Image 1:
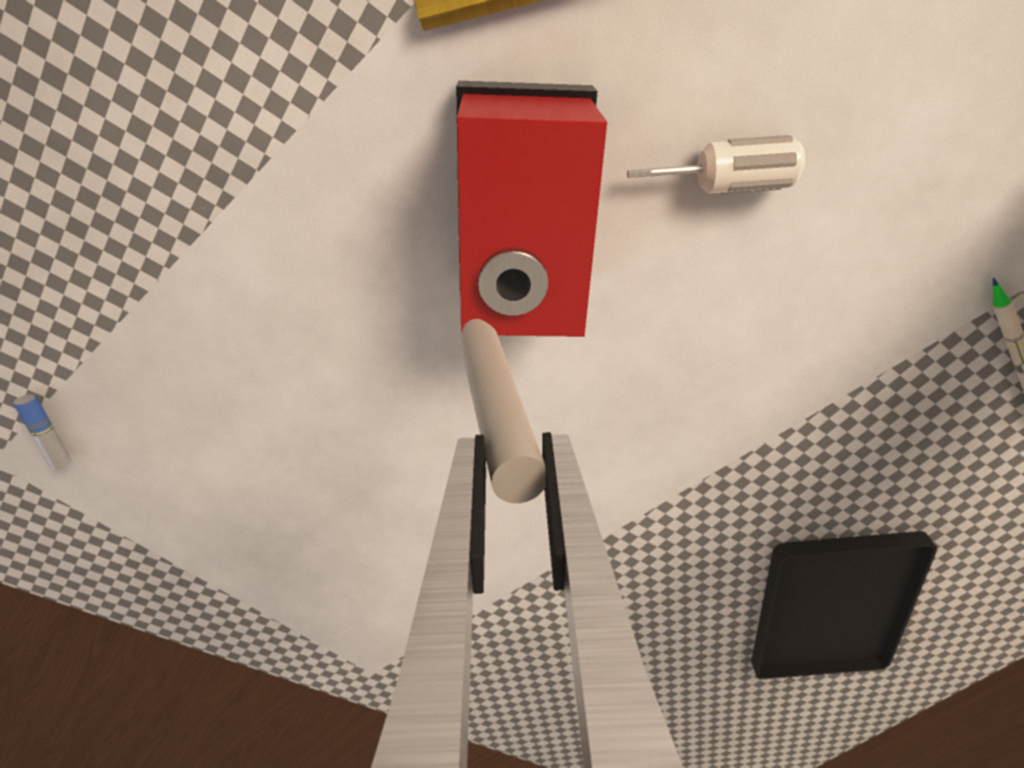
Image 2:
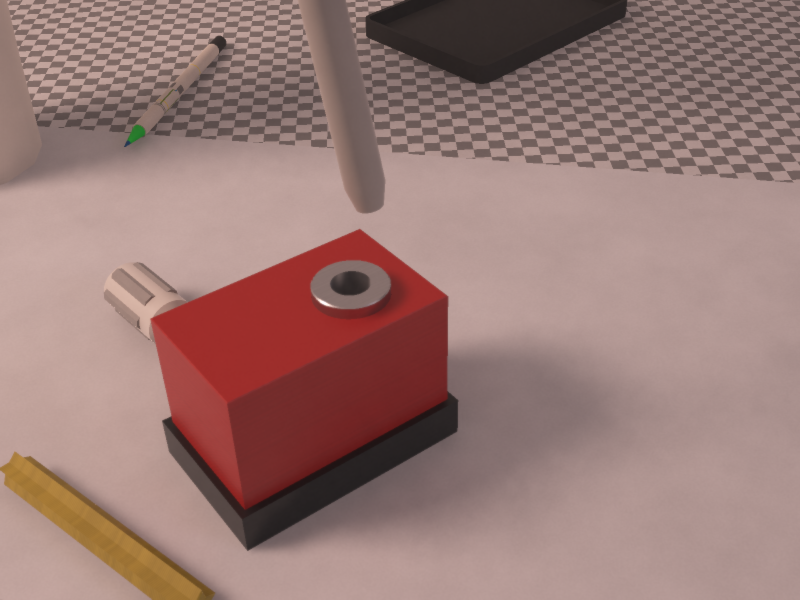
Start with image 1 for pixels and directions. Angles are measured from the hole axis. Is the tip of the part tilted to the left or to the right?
The tip is tilted to the left.
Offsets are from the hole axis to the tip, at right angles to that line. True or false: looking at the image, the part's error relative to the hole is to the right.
False
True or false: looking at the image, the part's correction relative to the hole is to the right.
True
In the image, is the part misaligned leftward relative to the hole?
Yes
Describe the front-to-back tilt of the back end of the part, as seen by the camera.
Leaning toward the camera
